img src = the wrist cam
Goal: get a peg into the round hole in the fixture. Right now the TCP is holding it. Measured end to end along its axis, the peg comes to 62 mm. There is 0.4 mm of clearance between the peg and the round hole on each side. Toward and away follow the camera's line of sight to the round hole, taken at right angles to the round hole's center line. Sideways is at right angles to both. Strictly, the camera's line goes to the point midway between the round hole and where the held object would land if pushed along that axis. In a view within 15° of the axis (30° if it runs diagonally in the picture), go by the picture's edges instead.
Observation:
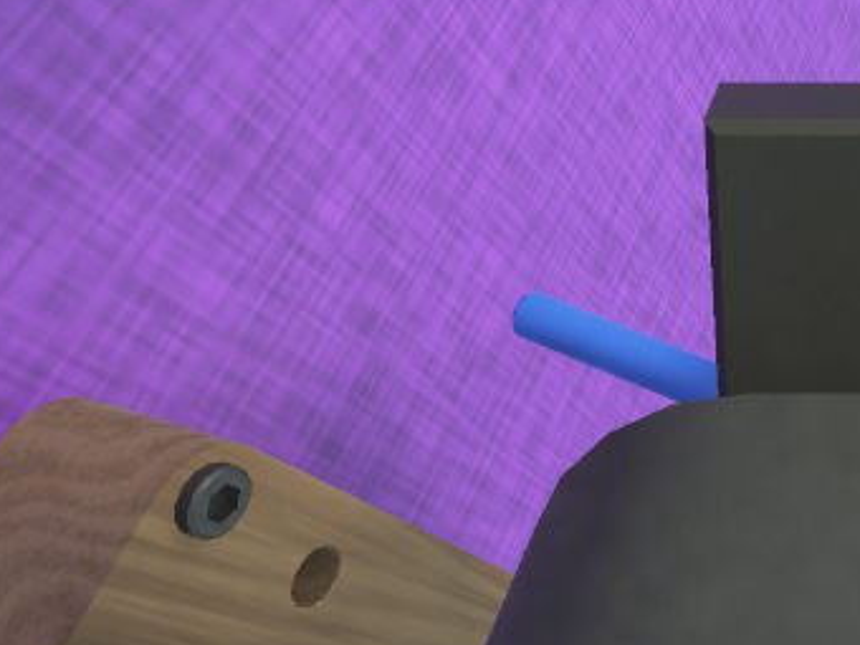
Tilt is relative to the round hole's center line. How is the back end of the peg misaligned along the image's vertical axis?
Tilted down
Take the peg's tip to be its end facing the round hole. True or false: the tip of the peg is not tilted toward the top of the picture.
False
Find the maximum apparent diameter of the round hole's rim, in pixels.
68 px
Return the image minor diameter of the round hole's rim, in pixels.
38 px
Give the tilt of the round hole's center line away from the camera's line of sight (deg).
51°
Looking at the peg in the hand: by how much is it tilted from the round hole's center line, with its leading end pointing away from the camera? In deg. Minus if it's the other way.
-6
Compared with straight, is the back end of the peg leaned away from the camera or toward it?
Away from the camera
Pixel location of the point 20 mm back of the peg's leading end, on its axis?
(675, 373)
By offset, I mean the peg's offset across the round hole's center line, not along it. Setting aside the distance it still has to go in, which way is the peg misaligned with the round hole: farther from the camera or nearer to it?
Farther
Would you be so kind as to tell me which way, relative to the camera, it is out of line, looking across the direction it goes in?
Away from the camera
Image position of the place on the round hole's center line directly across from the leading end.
(402, 606)
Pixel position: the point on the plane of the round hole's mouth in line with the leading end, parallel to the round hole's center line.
(442, 294)
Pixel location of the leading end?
(523, 311)
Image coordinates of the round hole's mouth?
(317, 577)
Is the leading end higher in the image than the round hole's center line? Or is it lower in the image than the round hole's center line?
higher
